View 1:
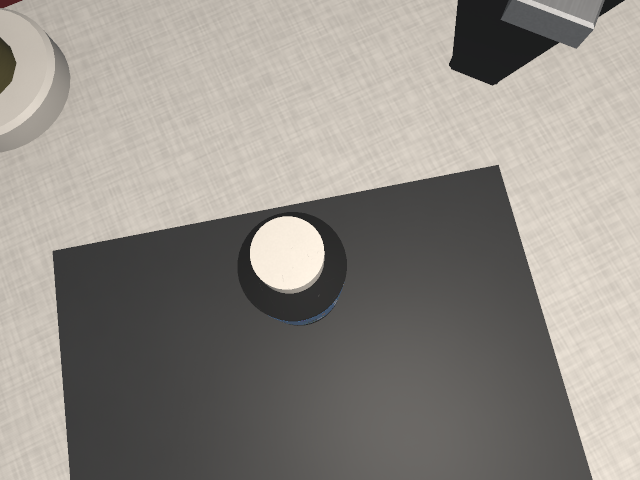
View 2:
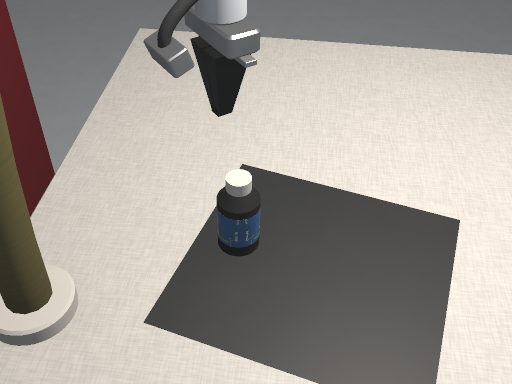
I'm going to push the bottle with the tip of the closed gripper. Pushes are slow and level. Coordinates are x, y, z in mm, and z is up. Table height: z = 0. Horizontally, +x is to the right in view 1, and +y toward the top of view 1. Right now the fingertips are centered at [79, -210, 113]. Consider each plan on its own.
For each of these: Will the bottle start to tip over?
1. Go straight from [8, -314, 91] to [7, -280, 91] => Yes
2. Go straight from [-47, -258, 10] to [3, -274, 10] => No
